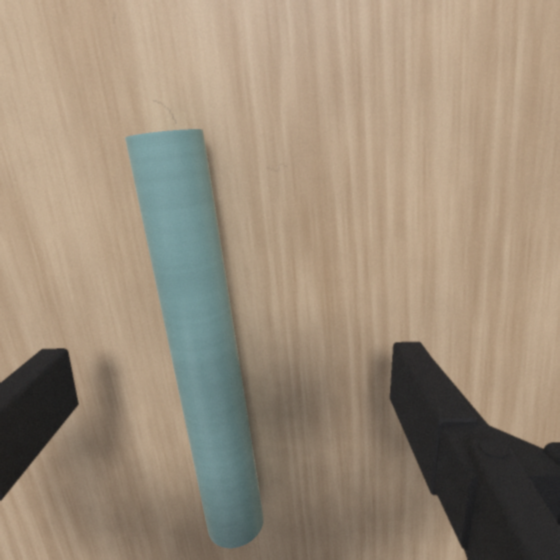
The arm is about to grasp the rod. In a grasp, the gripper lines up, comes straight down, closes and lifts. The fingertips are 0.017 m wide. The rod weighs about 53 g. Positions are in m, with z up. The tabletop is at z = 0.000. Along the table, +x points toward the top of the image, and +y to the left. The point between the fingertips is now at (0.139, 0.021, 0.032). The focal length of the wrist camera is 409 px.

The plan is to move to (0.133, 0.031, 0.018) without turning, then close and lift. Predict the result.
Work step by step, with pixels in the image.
Open fingertips: (70, 370) and (349, 365)
Their height above the table: 0.018 m
Way in: clear.
The fingers overlap it by 0.005 m from their tips.
They meet a corner or a slope.
That's too steep for friction to hold.
Answer: It slips out of the fingers as they lift.
